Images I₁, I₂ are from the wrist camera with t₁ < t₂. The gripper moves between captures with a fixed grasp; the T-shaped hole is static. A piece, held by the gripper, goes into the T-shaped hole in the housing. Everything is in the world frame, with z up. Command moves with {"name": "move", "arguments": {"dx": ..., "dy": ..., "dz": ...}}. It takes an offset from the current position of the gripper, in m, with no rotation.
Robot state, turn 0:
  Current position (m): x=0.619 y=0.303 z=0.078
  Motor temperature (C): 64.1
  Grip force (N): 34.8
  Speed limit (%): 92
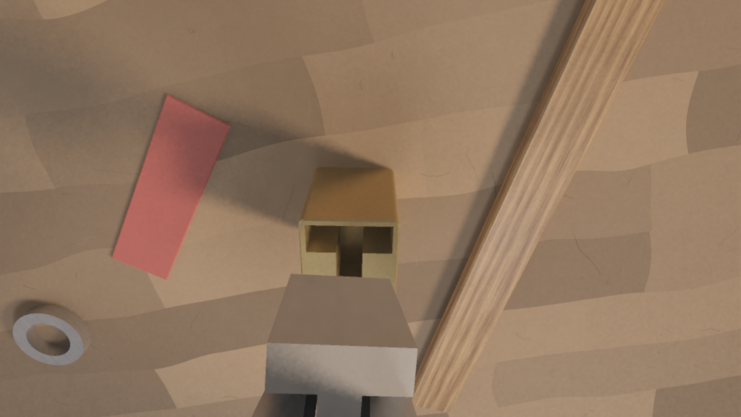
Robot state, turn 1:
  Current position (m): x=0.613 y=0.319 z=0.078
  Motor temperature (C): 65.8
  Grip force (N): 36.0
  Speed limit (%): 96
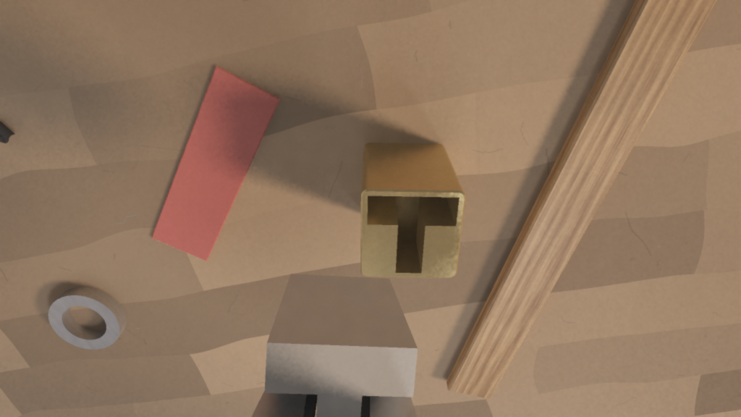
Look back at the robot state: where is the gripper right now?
x=0.613 y=0.319 z=0.078
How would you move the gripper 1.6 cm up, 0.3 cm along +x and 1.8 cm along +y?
{"name": "move", "arguments": {"dx": 0.003, "dy": 0.018, "dz": 0.016}}
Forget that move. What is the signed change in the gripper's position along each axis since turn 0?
x=-0.006 y=0.016 z=0.000
